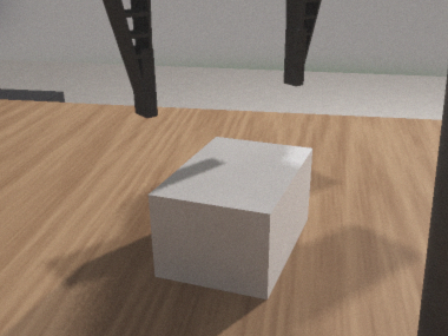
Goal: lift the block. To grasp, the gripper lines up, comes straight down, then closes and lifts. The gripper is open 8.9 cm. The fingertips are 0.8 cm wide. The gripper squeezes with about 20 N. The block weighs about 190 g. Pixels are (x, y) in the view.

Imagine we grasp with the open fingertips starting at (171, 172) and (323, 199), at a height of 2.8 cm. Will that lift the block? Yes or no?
Yes
